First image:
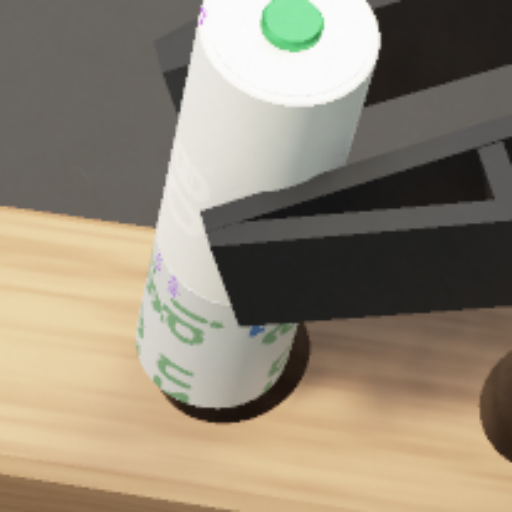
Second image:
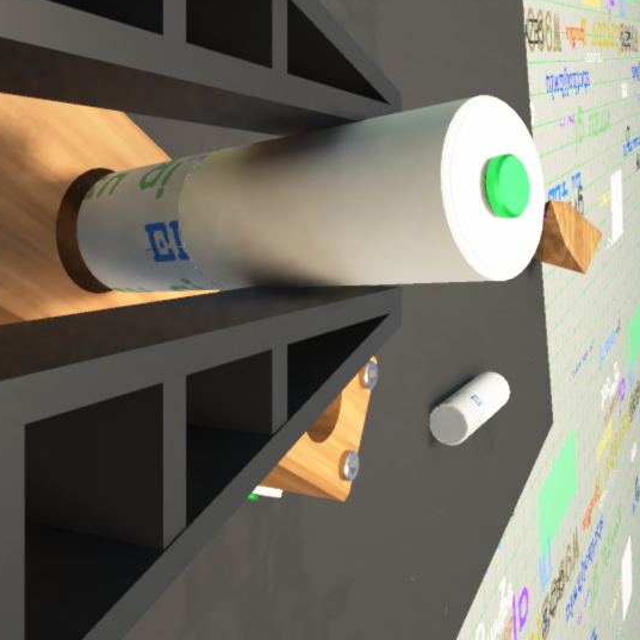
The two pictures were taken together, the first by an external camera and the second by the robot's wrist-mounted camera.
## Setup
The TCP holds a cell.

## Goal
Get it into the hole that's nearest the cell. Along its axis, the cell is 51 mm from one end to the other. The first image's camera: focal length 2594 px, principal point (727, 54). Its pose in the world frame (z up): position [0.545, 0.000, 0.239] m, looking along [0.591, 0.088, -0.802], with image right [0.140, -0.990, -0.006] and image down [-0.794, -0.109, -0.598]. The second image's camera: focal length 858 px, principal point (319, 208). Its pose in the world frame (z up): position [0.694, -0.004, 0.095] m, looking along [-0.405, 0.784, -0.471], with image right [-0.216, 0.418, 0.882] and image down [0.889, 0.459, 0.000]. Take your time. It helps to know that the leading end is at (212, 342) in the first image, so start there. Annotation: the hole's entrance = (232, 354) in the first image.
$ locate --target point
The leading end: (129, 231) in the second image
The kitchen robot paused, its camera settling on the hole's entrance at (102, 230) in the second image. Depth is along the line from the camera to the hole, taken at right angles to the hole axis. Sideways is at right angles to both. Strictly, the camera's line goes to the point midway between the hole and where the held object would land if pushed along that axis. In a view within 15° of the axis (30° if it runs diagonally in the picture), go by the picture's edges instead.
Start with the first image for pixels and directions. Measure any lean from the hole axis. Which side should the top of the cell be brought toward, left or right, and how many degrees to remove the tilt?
Left, 15°
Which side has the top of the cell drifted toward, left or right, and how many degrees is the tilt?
Right, 15°
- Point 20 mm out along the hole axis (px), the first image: (196, 240)
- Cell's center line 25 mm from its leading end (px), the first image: (248, 198)
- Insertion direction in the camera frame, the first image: [0.01, 0.60, 0.80]
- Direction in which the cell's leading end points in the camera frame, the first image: [-0.28, 0.58, 0.77]
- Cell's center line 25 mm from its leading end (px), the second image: (276, 214)
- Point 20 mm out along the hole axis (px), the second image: (246, 232)
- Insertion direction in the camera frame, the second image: [-0.88, 0.00, 0.47]
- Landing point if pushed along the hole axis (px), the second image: (110, 231)
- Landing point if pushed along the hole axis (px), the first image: (217, 357)
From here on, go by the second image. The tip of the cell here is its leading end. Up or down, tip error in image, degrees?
Down 4°
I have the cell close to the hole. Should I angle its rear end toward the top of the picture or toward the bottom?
Bottom
